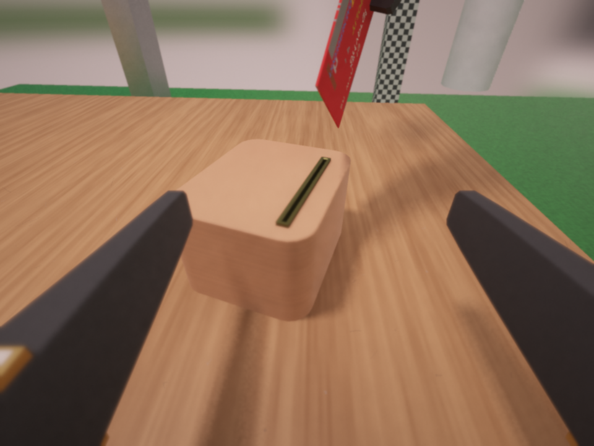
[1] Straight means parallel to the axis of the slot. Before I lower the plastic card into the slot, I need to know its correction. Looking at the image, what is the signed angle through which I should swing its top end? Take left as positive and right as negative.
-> 13°
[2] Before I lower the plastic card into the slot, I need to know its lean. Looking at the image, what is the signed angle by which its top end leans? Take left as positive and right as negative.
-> -13°
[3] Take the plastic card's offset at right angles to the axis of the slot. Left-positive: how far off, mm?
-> -7 mm
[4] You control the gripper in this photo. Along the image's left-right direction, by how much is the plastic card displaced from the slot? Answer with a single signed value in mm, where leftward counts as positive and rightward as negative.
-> -7 mm
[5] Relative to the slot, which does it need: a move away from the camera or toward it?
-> toward
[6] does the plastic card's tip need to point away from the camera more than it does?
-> yes
